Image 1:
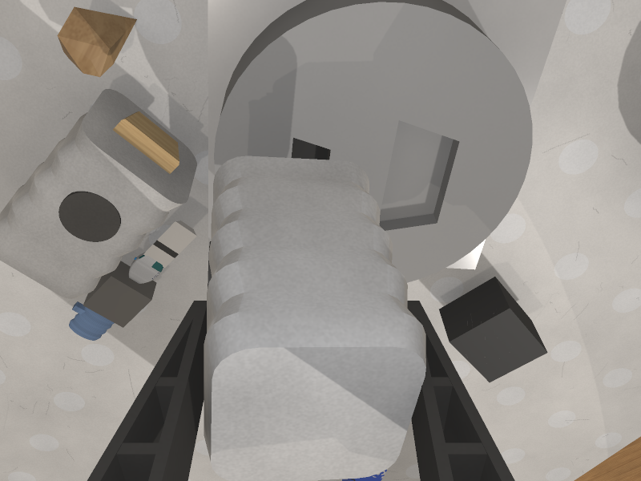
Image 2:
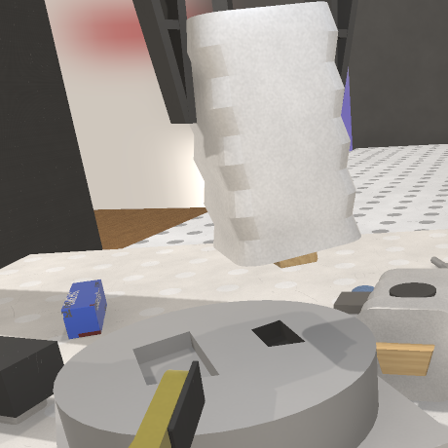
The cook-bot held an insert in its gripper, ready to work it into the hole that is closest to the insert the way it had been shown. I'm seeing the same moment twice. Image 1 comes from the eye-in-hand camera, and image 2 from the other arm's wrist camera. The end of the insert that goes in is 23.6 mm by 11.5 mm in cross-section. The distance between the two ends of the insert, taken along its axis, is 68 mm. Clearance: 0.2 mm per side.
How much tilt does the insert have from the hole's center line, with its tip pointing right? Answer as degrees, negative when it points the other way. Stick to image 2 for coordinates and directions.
+4

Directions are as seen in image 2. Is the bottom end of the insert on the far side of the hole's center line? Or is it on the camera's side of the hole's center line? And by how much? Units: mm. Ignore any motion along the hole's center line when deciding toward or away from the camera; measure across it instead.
Far side, 2.0 mm

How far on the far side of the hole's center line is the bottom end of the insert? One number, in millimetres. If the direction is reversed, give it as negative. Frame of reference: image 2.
+2.0

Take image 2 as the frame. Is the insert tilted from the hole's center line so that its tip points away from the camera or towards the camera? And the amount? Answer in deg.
Away, 1°

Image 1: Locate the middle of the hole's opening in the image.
(308, 173)

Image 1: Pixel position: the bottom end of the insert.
(287, 215)

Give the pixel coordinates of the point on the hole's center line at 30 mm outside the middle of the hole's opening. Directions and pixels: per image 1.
(312, 227)

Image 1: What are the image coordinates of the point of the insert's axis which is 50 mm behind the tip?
(304, 347)

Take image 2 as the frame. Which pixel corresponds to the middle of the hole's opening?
(275, 334)

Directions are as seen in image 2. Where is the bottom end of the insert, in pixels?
(287, 258)

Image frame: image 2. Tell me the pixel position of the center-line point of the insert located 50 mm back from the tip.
(258, 91)

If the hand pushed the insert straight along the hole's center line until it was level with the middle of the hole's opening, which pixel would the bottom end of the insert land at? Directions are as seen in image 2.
(294, 329)

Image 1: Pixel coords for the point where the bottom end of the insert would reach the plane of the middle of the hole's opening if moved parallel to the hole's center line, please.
(287, 171)

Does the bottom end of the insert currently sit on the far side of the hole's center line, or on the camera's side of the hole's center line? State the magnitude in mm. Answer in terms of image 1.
Camera's side, 1.1 mm

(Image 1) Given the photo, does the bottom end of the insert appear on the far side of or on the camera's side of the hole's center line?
Camera's side
